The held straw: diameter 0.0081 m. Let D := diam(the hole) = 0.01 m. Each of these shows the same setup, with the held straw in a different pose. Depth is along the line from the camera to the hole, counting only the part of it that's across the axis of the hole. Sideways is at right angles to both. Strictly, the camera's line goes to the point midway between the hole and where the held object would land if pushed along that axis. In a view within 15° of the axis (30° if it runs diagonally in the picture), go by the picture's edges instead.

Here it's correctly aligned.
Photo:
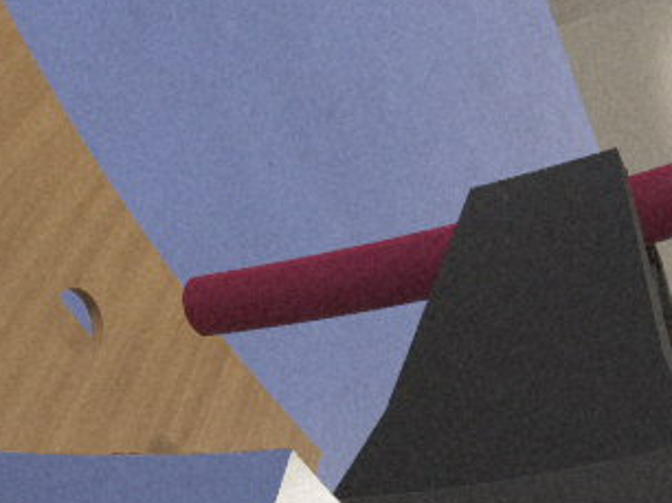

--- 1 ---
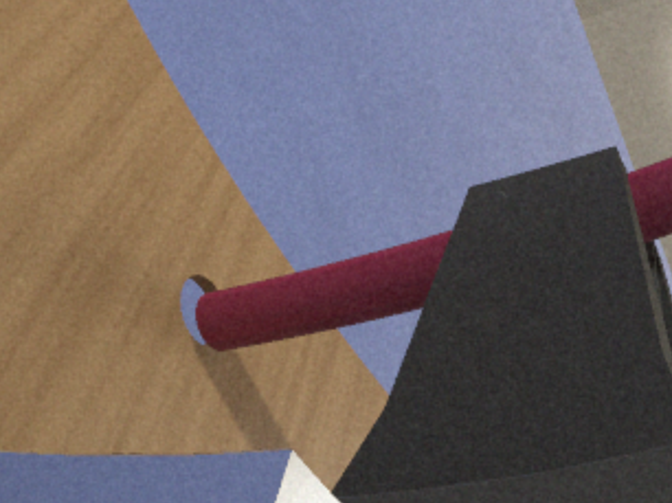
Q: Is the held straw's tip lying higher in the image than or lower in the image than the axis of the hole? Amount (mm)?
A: lower, 1.8 mm

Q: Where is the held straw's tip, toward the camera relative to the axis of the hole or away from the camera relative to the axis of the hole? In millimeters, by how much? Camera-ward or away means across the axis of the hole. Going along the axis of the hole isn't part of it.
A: toward, 1.2 mm

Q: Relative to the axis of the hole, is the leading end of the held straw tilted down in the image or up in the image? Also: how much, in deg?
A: down, 2.1 degrees
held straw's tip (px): [215, 321]
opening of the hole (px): [204, 310]

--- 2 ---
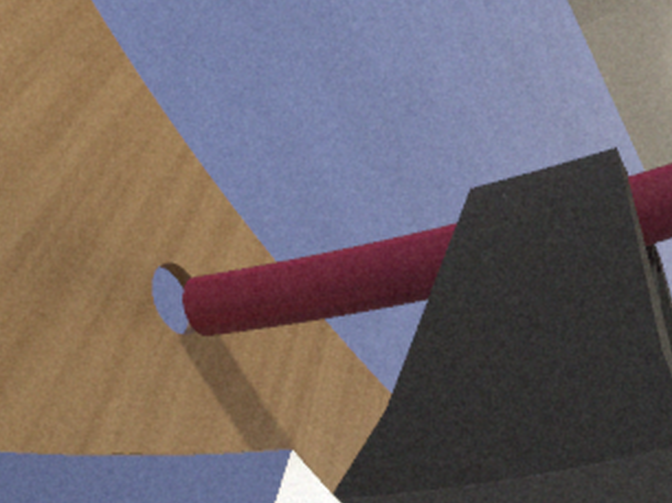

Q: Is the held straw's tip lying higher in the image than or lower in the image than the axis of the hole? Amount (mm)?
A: lower, 1.8 mm

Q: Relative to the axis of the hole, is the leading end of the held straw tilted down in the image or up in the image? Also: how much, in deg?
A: up, 5.3 degrees
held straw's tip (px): [201, 306]
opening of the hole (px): [178, 298]

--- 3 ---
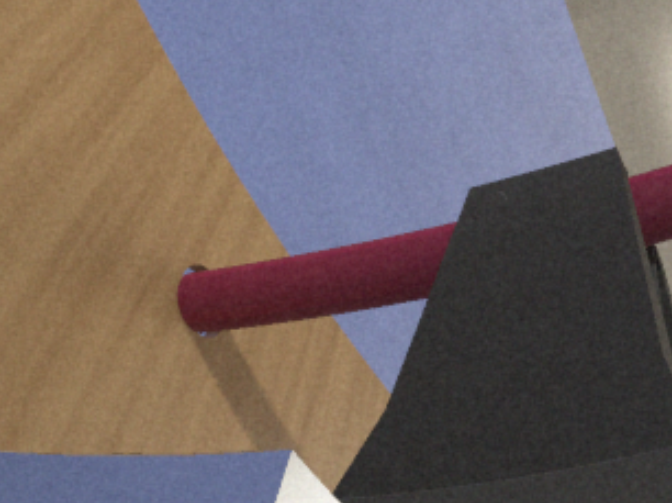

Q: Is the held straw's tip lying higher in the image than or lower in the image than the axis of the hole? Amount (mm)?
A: lower, 0.1 mm

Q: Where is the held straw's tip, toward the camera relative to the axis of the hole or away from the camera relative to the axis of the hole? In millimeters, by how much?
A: toward, 2.1 mm

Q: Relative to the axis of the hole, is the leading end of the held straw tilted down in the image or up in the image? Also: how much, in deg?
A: up, 0.9 degrees
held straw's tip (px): [196, 303]
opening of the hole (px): [203, 300]

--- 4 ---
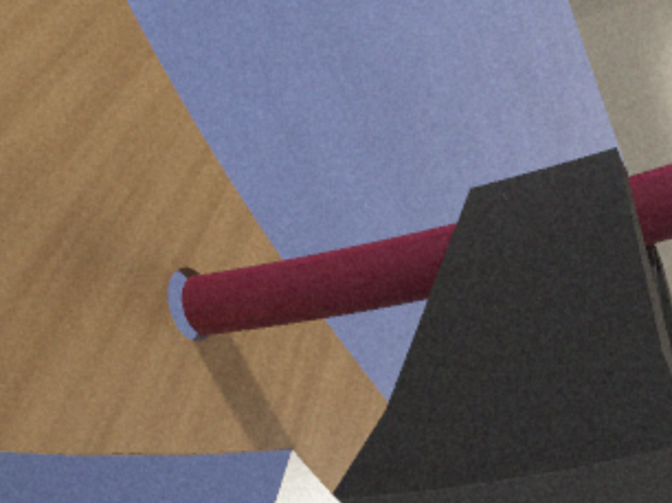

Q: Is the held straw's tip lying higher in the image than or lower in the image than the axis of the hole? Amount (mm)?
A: lower, 0.3 mm

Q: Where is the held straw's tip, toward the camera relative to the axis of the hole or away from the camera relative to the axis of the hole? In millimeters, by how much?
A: away, 0.7 mm

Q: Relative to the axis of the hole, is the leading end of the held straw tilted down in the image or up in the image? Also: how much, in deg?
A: up, 0.2 degrees
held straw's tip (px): [200, 305]
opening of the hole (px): [192, 304]

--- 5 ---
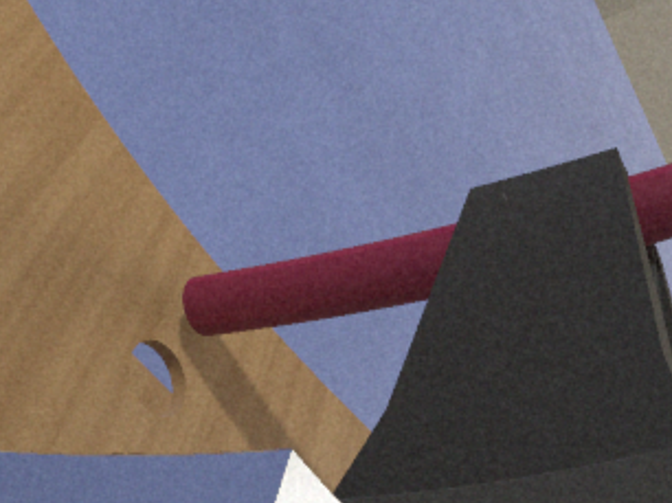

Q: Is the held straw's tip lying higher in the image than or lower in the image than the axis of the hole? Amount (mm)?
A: higher, 7.9 mm

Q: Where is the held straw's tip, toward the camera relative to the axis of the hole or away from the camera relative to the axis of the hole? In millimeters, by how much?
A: away, 8.3 mm

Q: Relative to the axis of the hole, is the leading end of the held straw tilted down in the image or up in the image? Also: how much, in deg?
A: up, 4.2 degrees
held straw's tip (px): [201, 306]
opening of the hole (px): [158, 378]

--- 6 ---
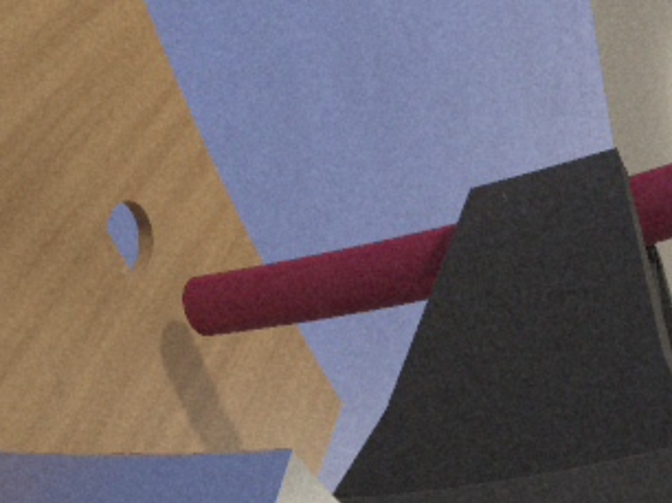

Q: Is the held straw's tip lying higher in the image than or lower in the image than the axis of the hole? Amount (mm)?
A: lower, 8.4 mm

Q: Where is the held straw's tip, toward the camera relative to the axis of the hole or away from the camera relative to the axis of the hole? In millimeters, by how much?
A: away, 6.3 mm

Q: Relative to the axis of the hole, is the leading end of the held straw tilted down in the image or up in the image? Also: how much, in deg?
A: down, 9.7 degrees
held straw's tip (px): [201, 306]
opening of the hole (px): [130, 238]

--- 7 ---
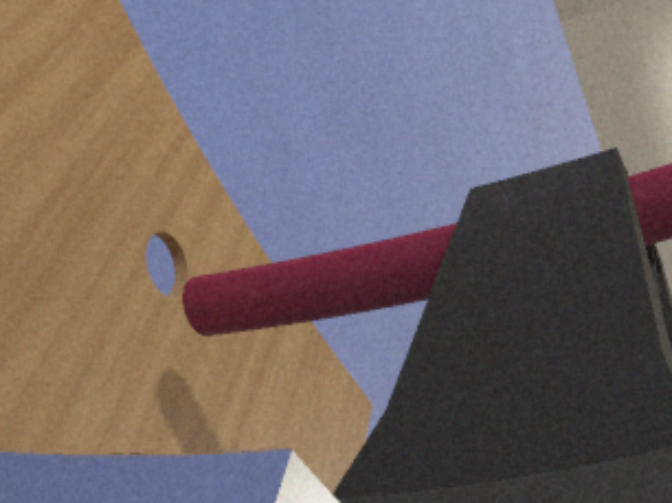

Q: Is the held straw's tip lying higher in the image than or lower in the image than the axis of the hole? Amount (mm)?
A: lower, 6.5 mm

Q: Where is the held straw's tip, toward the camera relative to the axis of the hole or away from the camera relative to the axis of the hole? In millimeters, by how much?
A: toward, 10.8 mm

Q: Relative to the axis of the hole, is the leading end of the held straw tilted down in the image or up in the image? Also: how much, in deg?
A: down, 1.1 degrees
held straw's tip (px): [201, 306]
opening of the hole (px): [167, 264]
